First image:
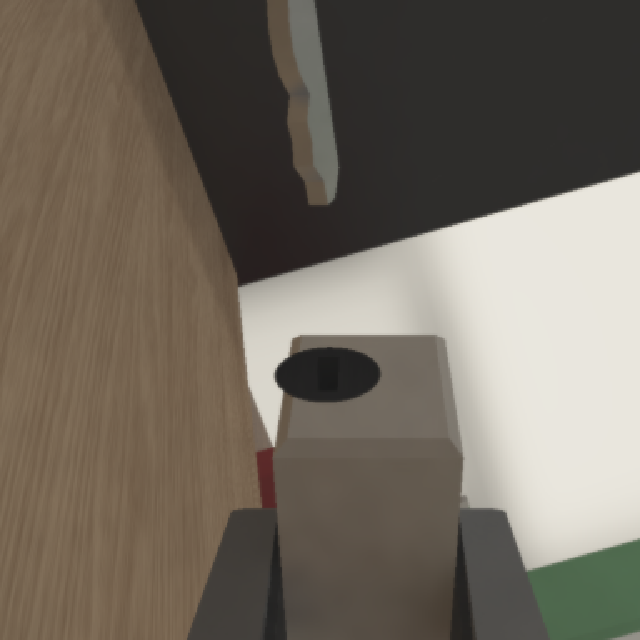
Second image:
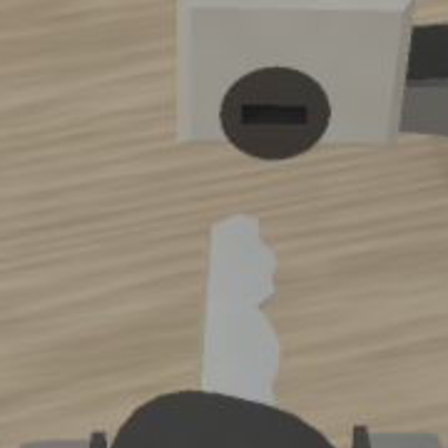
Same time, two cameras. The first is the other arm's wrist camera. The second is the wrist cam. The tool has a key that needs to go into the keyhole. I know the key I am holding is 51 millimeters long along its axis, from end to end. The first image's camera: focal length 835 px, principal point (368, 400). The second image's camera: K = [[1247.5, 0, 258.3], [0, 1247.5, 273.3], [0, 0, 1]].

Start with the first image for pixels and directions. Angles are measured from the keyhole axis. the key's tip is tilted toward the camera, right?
yes
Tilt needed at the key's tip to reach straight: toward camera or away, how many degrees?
Away, 3°
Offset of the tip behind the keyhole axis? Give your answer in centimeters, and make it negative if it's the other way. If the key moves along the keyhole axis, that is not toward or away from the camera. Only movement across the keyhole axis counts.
0.44
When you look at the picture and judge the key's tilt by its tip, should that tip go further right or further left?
The tip should go further left.
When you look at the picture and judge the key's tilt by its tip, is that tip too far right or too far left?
The tip is too far right.
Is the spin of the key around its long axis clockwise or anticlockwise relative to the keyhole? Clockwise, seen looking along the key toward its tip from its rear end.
clockwise
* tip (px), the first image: (321, 201)
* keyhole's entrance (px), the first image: (327, 373)
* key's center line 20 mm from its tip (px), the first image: (294, 27)
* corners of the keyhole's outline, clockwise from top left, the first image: (318, 357), (339, 357), (337, 391), (314, 391)
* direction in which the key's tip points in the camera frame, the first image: [0.13, 0.86, 0.50]
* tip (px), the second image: (244, 223)
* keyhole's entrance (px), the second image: (275, 114)
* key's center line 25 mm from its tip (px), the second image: (236, 399)
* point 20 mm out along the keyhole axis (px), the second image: (282, 209)
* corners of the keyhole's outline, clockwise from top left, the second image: (241, 104), (309, 105), (308, 124), (240, 123)
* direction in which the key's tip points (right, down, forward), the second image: [0.02, -0.74, 0.67]
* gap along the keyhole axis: 2.22 cm
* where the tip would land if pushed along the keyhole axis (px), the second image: (240, 116)
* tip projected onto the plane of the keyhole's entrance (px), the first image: (326, 356)
